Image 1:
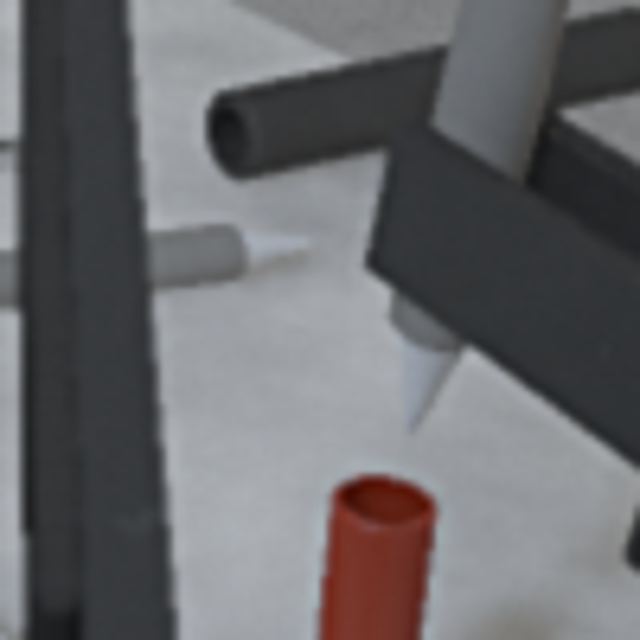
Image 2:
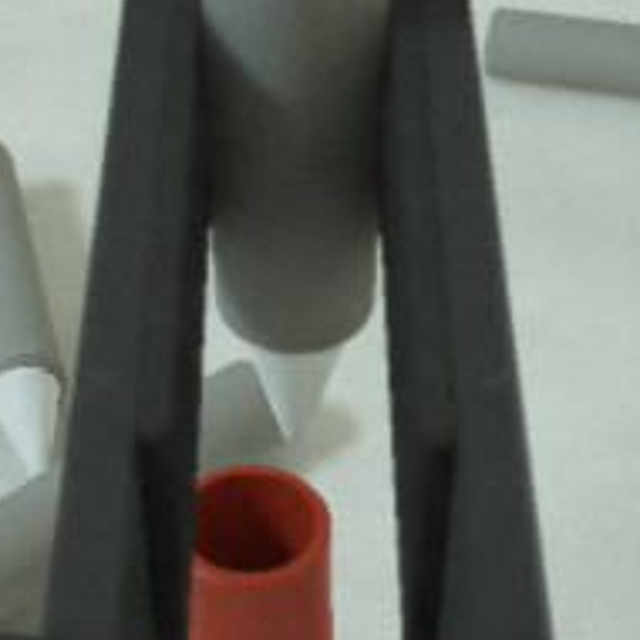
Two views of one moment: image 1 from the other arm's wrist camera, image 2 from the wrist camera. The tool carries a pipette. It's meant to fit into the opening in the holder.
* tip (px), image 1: (410, 427)
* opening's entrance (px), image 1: (384, 500)
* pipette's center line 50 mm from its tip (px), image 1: (487, 115)
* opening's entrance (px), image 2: (249, 521)
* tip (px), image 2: (294, 432)
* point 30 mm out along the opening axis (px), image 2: (239, 262)
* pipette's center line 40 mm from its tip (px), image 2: (294, 78)
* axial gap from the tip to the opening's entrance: 10.3 mm
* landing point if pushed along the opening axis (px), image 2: (296, 515)
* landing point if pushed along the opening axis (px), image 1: (402, 489)
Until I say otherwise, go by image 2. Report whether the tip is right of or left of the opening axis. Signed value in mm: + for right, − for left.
4.2
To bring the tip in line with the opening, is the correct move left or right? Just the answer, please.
left
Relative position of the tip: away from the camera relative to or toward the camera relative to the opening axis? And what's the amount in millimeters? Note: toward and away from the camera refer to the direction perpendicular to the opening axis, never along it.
away, 0.6 mm
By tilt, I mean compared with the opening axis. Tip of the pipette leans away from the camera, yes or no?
Yes
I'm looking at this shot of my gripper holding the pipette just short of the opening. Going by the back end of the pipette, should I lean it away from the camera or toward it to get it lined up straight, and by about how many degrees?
Away from the camera, 7°
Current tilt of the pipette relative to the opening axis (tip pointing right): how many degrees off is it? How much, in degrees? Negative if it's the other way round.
-1
